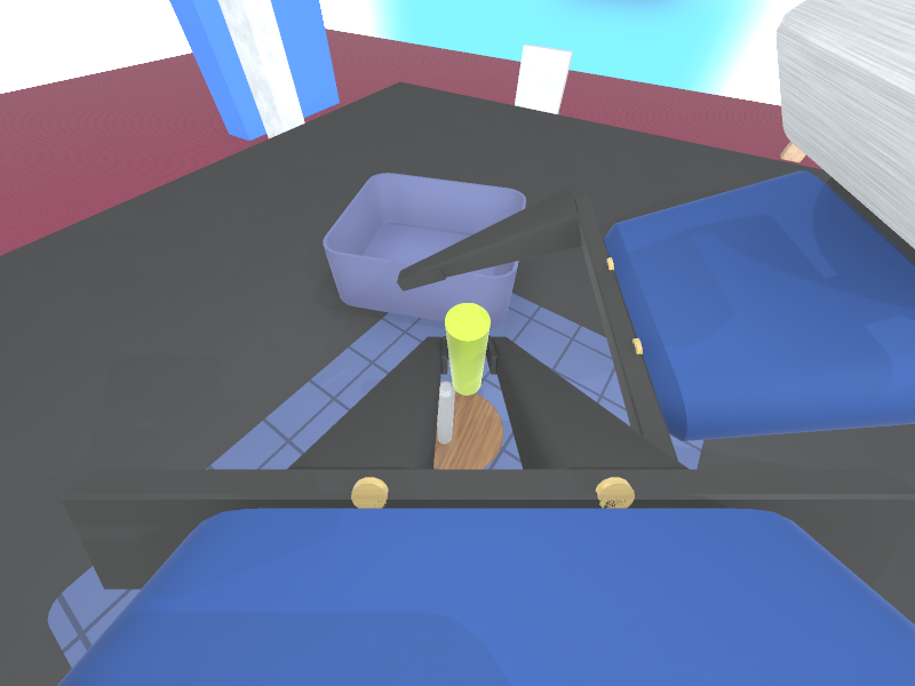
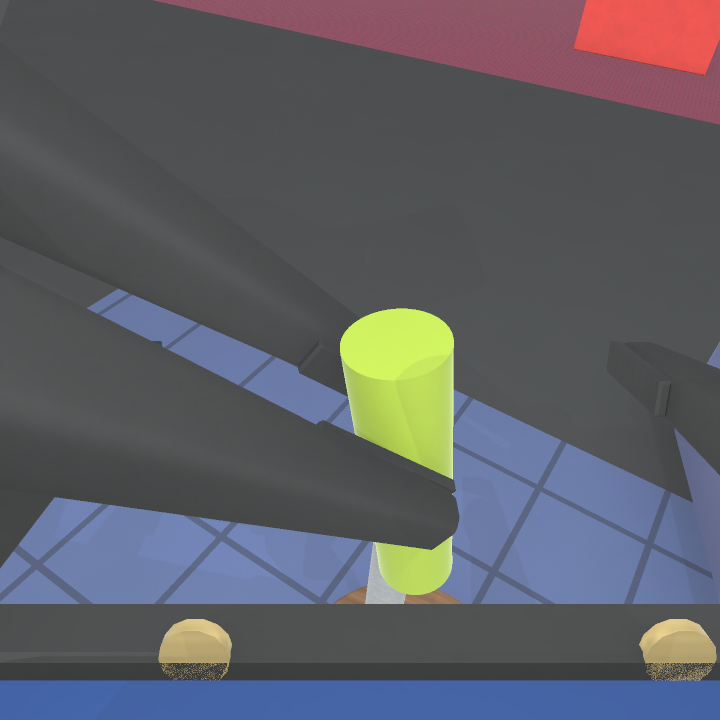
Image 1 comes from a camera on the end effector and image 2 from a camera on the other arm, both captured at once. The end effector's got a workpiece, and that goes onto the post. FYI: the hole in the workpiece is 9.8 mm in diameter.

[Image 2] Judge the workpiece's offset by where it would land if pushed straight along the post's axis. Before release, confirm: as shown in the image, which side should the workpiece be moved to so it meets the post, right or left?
Left

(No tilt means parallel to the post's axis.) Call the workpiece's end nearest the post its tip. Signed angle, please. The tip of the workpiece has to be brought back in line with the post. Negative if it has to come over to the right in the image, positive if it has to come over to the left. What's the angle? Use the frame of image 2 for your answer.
10°

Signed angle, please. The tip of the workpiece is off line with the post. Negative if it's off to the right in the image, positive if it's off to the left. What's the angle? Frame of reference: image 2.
-10°

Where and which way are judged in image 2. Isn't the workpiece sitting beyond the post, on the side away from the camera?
No

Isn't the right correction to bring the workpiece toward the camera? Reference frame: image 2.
No
